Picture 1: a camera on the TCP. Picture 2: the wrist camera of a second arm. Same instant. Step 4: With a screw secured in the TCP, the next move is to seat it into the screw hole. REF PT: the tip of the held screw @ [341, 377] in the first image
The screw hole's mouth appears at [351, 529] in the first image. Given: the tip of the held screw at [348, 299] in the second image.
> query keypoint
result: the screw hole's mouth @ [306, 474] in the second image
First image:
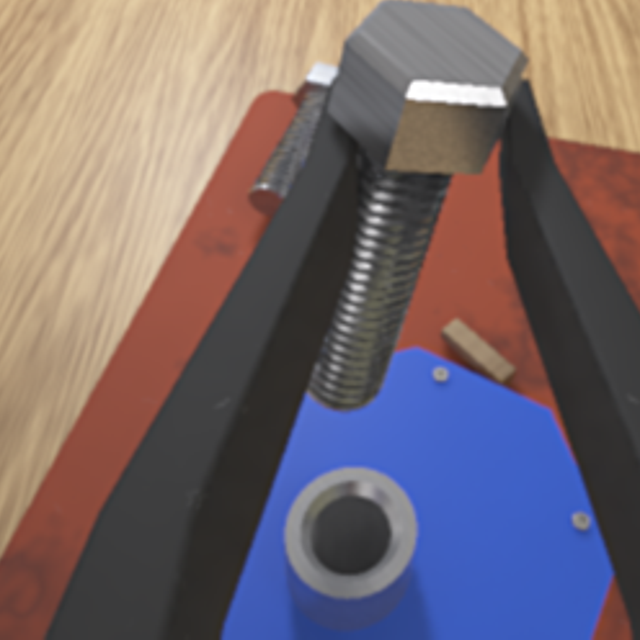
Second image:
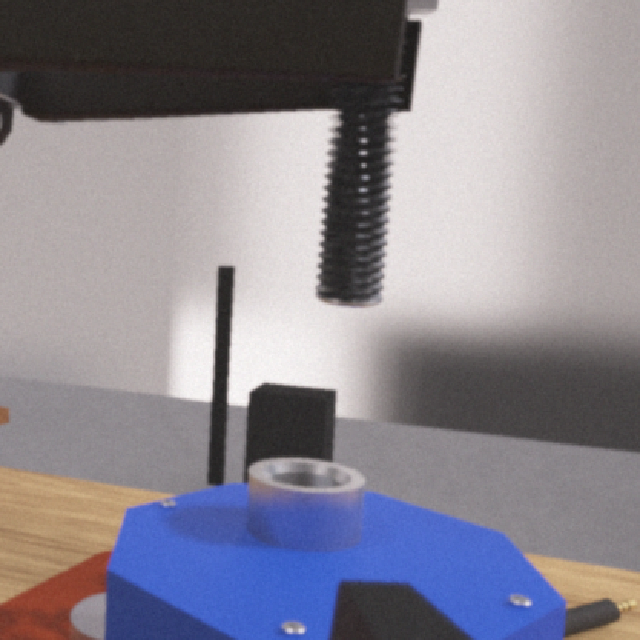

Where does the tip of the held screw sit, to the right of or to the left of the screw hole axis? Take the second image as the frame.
right
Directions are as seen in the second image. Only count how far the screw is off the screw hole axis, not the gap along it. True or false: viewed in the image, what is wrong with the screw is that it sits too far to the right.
True
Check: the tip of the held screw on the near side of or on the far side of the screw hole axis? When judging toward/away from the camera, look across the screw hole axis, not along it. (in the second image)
far side
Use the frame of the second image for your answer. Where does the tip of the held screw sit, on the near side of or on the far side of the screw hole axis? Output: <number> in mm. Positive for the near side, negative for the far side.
-2.4
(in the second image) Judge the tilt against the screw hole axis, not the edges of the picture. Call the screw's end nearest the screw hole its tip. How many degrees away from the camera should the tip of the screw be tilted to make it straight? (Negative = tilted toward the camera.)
-9.7°
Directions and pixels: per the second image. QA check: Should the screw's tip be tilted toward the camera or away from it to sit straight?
The tip should be tilted 9.7° toward the camera.
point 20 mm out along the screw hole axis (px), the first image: [354, 475]
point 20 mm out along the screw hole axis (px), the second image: [311, 390]
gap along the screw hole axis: 41.7 mm
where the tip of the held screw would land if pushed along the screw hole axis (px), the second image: [336, 474]
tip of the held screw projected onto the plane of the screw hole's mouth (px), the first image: [336, 498]
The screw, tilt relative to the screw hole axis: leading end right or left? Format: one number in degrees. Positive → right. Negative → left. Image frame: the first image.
-9.4
